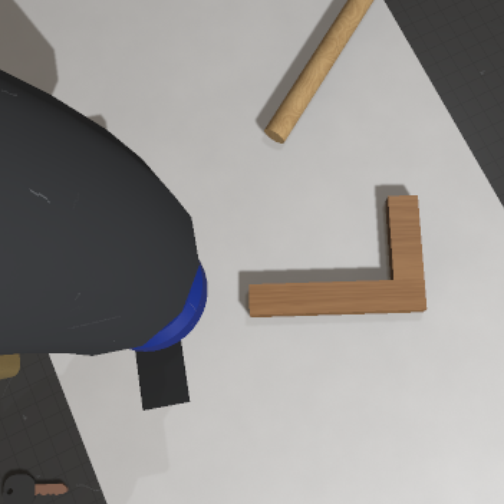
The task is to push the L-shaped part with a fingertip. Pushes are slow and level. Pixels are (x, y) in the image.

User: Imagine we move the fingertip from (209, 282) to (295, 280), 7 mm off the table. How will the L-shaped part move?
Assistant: It slides along with almost no turn.
